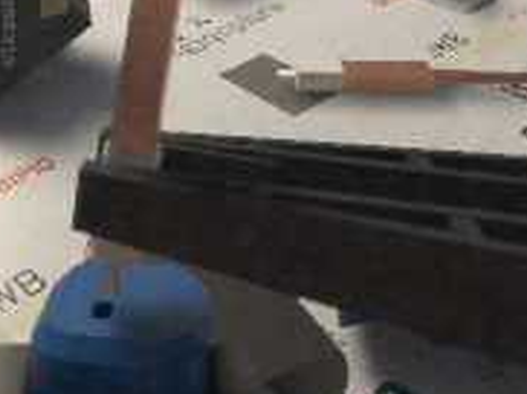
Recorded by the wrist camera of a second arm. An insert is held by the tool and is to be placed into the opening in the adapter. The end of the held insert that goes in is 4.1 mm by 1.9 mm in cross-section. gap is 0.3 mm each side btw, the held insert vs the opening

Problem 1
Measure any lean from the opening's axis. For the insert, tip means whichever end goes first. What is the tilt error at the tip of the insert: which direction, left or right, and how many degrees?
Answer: Left, 8°
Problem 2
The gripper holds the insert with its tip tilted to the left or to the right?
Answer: The tip is tilted to the left.
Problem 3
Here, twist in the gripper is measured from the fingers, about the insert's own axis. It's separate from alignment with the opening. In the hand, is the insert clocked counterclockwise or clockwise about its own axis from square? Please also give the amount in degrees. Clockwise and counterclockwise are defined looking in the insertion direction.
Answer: Unclear from this view: probably between 31 deg clockwise and 11 deg counterclockwise. I'd look again from closer, or from another side.
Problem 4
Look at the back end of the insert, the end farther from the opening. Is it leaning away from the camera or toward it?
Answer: Away
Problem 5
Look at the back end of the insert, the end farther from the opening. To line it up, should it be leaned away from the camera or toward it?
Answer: Toward it
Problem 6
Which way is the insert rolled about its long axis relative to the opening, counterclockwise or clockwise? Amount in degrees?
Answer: Hard to tell from this view: probably between 26 deg clockwise and 16 deg counterclockwise. A closer look or another angle would help.
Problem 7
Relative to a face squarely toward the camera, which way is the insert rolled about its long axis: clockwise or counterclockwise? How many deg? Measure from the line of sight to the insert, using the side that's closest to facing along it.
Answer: Can't tell exactly from this view: probably between 24 deg clockwise and 18 deg counterclockwise. A closer look or another angle would help.
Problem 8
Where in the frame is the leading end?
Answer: [111, 289]
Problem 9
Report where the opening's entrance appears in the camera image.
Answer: [102, 309]
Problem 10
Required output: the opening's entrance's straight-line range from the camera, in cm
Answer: 11.7 cm
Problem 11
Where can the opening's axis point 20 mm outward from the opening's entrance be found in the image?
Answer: [106, 153]
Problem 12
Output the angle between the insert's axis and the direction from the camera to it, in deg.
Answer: 70 deg
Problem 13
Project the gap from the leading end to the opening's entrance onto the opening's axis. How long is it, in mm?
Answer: 2.3 mm
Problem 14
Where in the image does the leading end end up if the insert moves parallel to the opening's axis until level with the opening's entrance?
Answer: [110, 307]
